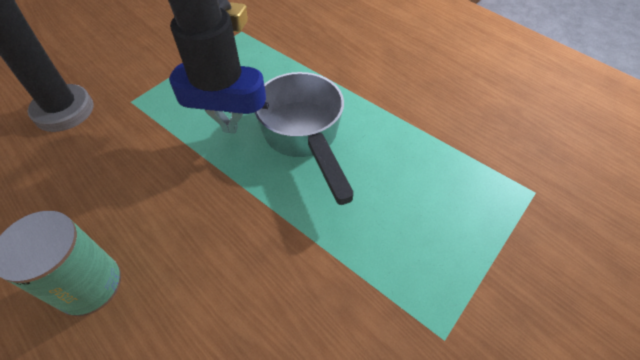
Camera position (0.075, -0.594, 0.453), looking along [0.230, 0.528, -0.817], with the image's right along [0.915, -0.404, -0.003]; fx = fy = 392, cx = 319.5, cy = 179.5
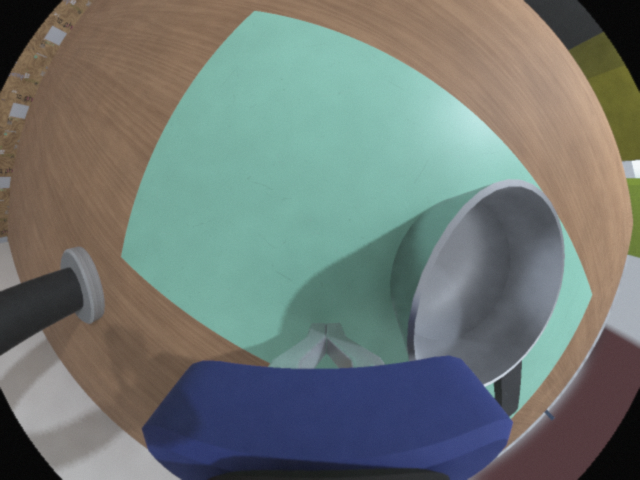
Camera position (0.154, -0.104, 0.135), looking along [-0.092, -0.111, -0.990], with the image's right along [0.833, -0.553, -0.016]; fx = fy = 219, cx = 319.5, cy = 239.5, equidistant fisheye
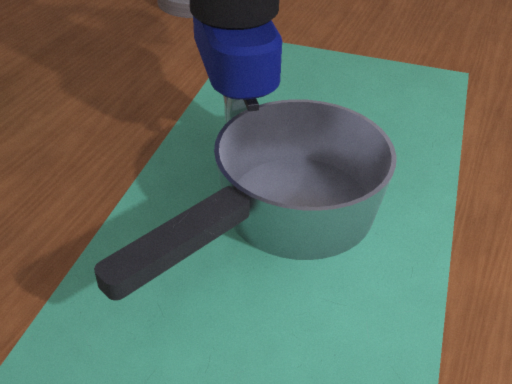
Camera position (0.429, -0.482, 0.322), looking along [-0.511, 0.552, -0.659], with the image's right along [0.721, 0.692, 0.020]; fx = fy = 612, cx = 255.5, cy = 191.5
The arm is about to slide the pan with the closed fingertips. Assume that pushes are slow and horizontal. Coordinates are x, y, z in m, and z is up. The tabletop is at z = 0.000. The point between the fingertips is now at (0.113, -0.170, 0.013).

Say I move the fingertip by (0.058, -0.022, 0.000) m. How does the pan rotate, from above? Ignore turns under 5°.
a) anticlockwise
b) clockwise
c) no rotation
c
